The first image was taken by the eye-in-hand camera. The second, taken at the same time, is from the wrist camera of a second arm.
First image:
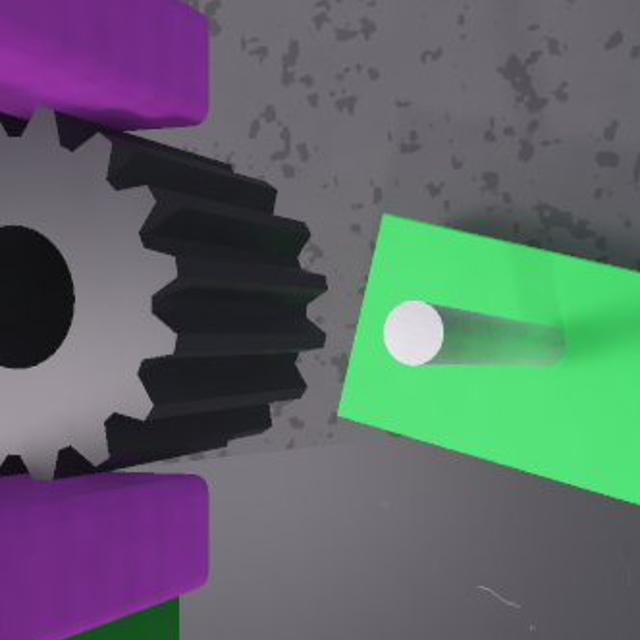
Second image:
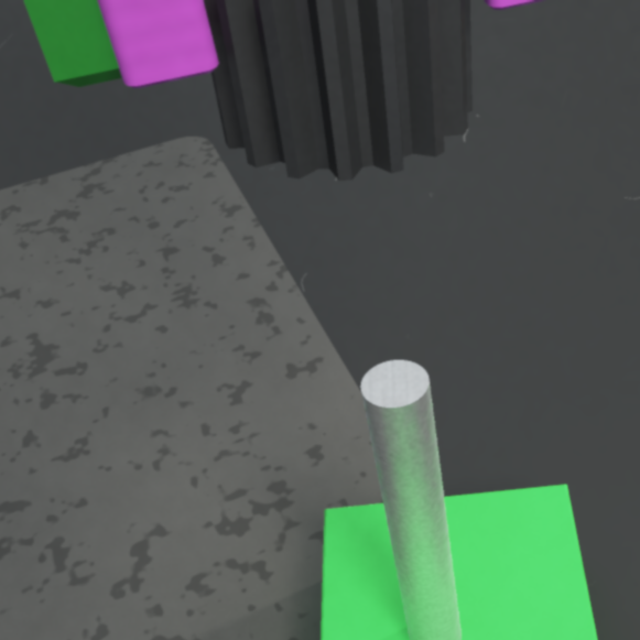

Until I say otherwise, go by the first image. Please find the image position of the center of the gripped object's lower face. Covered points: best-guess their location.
[198, 305]
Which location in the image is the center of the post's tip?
[413, 332]
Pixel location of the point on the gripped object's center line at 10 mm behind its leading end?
[115, 302]
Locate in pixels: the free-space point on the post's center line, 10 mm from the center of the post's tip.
[380, 329]
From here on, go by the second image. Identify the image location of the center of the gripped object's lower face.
[347, 115]
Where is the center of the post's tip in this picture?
[394, 383]
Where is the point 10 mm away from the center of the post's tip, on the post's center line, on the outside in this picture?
[386, 331]
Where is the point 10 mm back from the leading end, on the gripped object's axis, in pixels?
[338, 30]
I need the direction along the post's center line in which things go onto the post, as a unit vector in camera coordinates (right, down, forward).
[0.07, 0.71, 0.70]
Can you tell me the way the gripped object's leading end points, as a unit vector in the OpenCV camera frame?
[0.03, 0.73, 0.68]
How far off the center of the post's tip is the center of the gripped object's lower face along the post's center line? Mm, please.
43.8 mm
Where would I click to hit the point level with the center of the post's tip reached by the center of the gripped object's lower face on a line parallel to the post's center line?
[392, 388]
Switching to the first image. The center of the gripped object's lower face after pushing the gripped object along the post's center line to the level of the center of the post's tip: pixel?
[407, 328]
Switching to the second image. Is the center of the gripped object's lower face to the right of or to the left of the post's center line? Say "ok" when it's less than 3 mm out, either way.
ok
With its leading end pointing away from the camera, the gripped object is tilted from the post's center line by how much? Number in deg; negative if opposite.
-1
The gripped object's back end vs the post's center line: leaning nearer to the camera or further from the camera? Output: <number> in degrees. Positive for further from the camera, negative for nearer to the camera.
1
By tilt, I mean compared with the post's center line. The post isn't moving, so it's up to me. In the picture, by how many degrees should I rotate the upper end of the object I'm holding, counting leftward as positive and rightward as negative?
3°
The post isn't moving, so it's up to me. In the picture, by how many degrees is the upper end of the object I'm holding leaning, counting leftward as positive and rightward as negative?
-3°
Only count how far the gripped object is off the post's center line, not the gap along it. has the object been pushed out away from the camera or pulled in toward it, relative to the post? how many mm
pulled in toward the camera, 1.1 mm
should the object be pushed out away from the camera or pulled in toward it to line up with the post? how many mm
pushed out away from the camera, 1.1 mm
